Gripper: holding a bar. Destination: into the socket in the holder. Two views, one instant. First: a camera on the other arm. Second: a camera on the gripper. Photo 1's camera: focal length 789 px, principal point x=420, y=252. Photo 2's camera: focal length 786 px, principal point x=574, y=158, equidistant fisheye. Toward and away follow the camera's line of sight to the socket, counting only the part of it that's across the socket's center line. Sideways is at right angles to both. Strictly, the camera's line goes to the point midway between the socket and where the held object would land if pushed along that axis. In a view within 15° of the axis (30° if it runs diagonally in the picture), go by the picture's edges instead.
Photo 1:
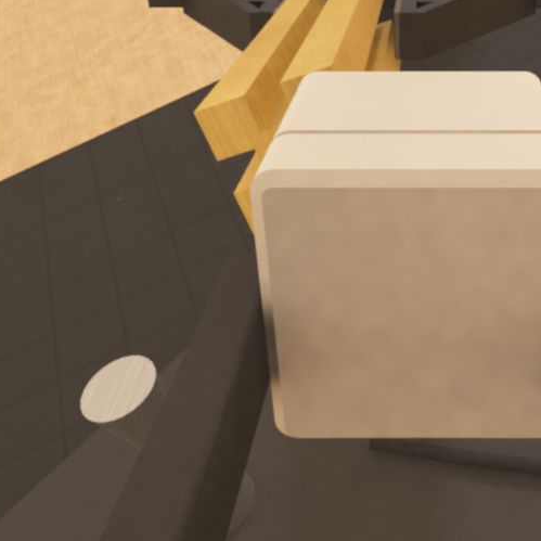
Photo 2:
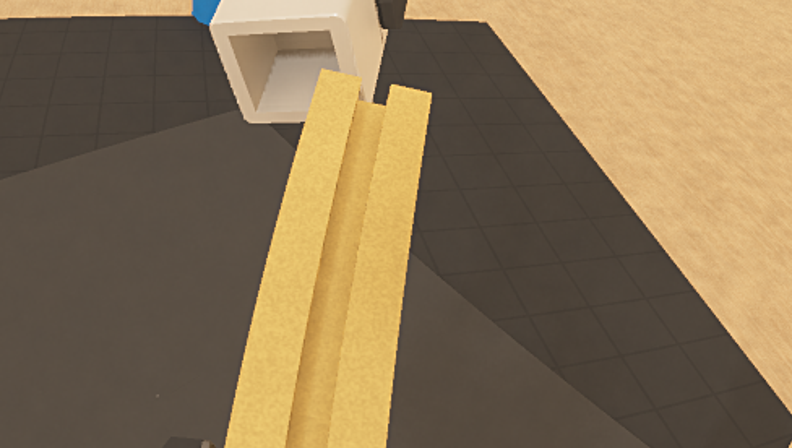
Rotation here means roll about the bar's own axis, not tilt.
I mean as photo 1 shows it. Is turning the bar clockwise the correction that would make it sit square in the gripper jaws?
yes
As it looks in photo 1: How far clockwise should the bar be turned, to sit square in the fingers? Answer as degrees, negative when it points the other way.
19
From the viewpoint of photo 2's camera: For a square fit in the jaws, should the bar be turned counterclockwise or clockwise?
counterclockwise
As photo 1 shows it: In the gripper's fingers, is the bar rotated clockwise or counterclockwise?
counterclockwise
